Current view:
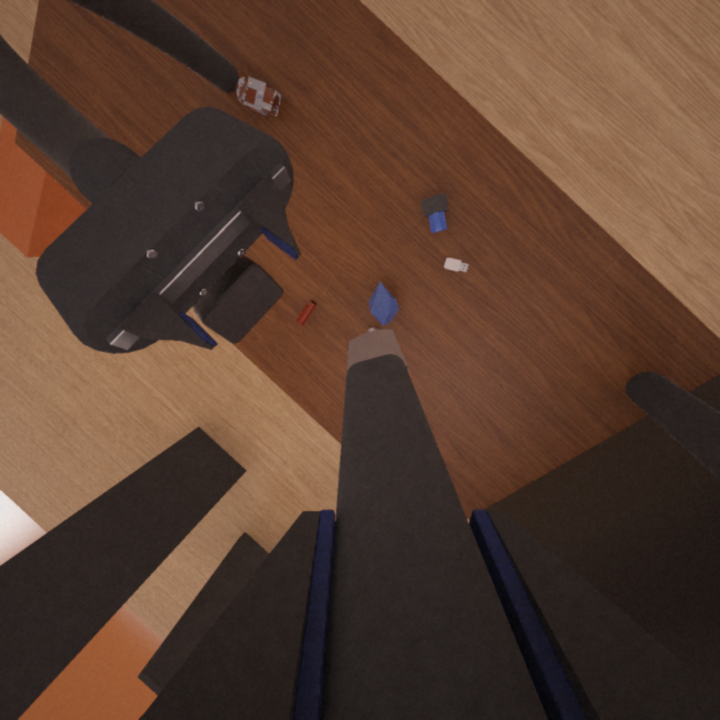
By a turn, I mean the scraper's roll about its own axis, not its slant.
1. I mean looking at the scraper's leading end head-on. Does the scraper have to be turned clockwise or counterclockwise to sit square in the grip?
counterclockwise
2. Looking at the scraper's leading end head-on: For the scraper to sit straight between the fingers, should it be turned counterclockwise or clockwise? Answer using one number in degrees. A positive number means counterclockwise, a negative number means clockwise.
16.3
